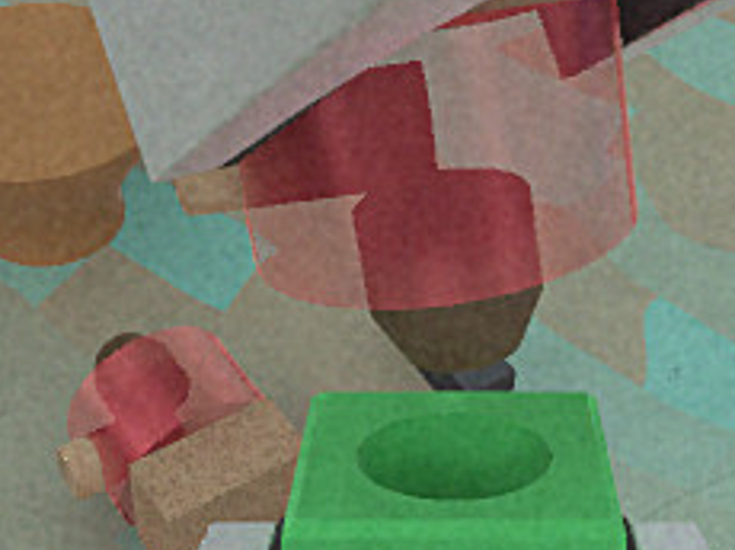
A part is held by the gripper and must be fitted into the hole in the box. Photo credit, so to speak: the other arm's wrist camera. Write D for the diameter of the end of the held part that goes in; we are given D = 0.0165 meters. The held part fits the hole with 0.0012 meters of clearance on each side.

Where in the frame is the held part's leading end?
(463, 344)

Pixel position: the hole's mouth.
(454, 454)

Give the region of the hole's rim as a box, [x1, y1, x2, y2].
[356, 413, 551, 500]

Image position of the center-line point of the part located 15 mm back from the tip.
(441, 198)

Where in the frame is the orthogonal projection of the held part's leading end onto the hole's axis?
(454, 354)

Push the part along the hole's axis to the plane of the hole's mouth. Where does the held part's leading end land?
(463, 443)

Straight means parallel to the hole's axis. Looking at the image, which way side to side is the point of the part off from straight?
Right

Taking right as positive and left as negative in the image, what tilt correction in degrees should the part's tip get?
-8°

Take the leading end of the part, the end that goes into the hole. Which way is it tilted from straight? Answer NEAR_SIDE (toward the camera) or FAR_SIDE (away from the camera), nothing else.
FAR_SIDE

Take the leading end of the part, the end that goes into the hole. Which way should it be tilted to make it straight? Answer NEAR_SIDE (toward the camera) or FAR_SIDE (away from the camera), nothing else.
NEAR_SIDE

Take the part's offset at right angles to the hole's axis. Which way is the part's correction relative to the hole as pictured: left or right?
Left

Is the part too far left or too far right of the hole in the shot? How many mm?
Right, 0.9 mm

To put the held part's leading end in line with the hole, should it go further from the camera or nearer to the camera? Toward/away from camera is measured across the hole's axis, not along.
nearer

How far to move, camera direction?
2.5 mm toward the camera.
